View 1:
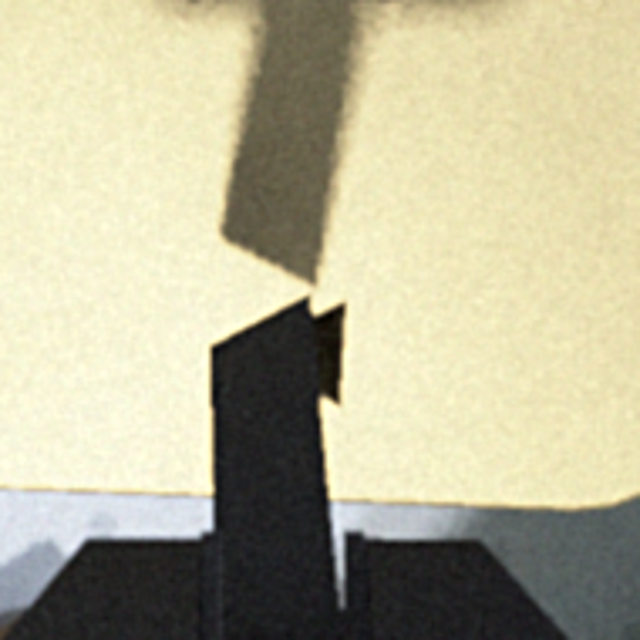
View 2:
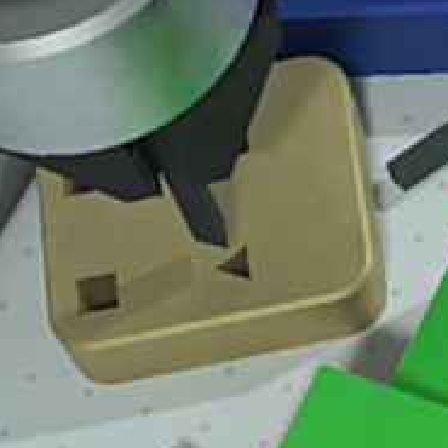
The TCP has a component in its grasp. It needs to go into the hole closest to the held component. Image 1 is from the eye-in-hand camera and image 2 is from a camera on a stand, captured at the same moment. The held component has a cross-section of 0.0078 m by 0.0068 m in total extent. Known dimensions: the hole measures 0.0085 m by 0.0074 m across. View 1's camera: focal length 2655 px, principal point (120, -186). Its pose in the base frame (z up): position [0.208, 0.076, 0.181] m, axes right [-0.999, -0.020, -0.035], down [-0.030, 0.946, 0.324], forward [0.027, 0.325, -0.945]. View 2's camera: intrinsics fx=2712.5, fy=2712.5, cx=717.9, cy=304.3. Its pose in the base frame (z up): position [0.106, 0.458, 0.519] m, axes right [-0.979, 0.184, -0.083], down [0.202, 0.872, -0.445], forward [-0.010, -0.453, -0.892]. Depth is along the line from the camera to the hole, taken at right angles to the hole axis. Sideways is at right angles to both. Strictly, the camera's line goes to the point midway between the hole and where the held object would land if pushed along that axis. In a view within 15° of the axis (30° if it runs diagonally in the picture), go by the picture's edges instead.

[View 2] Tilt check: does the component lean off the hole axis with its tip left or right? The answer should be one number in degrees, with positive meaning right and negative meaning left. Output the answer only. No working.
-1

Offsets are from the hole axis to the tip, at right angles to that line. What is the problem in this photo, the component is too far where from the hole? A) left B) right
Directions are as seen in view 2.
A

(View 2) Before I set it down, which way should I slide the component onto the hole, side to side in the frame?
Right

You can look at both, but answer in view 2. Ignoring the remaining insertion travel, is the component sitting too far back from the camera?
Yes.

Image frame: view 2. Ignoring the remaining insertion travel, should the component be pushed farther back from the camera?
No.
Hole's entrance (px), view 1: (308, 352)
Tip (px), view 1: (276, 345)
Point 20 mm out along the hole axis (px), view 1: (318, 519)
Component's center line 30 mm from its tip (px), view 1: (295, 620)
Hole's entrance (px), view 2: (237, 264)
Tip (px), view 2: (216, 236)
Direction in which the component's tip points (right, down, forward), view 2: [0.07, 0.45, 0.89]
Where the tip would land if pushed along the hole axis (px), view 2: (223, 249)
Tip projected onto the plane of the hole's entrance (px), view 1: (274, 297)
